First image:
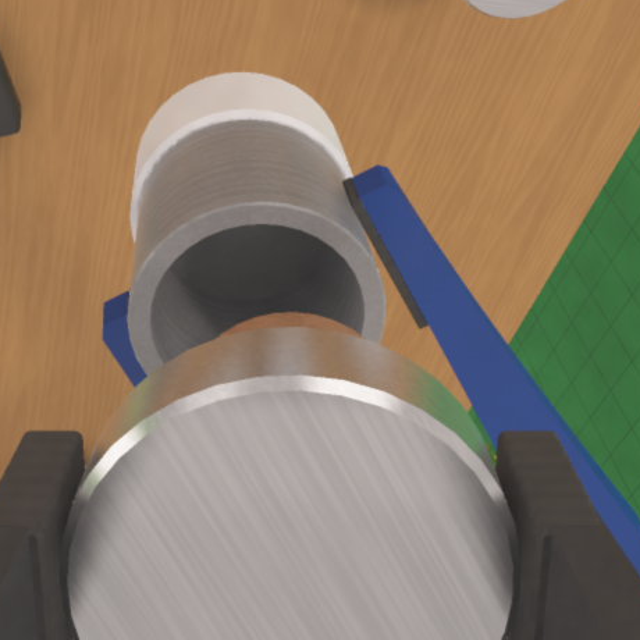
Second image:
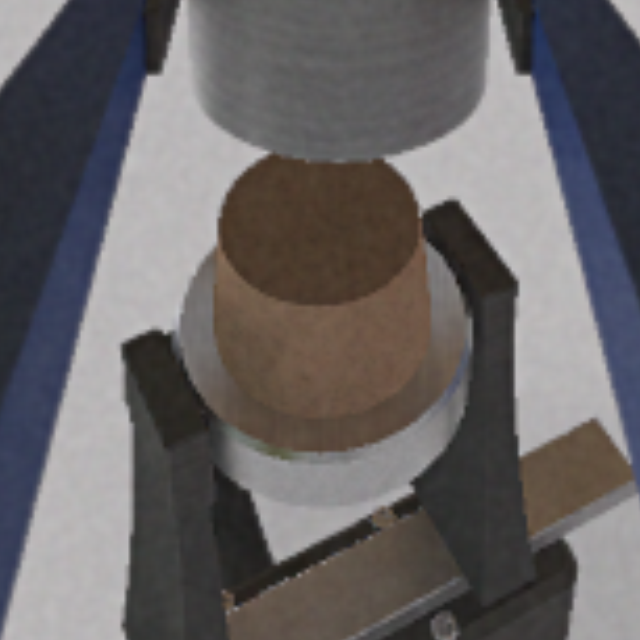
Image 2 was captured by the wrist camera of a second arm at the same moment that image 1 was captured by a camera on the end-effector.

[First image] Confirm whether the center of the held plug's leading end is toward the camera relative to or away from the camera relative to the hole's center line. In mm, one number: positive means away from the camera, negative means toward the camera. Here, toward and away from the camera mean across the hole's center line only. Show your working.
The first image: leading end at [290, 414], hole at [258, 320]
The second image: leading end at [319, 219], hole at [338, 70]
Let g be the gap along the axis, d the offset away from the first image's camera, and s the offset to the right in the first image
s ≈ 2.7 mm
In the first image it looks 12.5 mm out along the axis: 0.53 g + 0.85 d - 0.01 s = 12.5
In the second image it looks 20.4 mm out along the axis: 0.83 g + 0.52 d + 0.2 s = 20.4
Solving: g = 24.1 mm, d = -0.3 mm
Final answer: -0.3
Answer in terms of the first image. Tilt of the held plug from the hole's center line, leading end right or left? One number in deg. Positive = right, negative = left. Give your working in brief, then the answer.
Leading end at [290, 414]
30 mm back along its center line: [290, 560]
If it were straight, that would be at [317, 596]
The difference has a component of 22.5 px left
At about 9.92 px/mm, that's 22.5 / 9.92 = 2.3 mm
Its tail end leans asin(2.3 / 30) = 4° that way, so its leading end points right
Final answer: +4
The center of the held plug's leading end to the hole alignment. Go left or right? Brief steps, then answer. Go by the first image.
Leading end at [290, 414], hole at [258, 320]
Gap along the axis ≈ 24.4 mm
Pushed straight in, it lands at [275, 315]
Its miss has a component of 17.5 px right
Scale that way ≈ 6.58 px/mm
Offset = 17.5 / 6.58 = 2.7 mm
Final answer: Left
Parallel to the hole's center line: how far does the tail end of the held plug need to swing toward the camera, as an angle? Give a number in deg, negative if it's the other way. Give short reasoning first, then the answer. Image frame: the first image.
Leading end at [290, 414]
30 mm back along its center line: [290, 560]
If it were straight, that would be at [317, 596]
The difference has a component of 35.4 px toward the camera
At about 7.24 px/mm, that's 35.4 / 7.24 = 4.9 mm
Its tail end leans asin(4.9 / 30) = 9° that way, so its leading end points away from the camera
Final answer: -9
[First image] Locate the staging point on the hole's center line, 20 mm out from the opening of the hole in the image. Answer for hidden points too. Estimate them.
[267, 399]
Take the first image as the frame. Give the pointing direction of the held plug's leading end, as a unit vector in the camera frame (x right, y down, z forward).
[0.00, -0.30, 0.96]
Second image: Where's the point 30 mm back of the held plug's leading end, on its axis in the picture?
[323, 351]
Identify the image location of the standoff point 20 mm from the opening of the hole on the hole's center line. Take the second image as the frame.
[338, 191]
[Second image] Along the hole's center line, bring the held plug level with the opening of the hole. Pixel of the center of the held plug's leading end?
[318, 72]
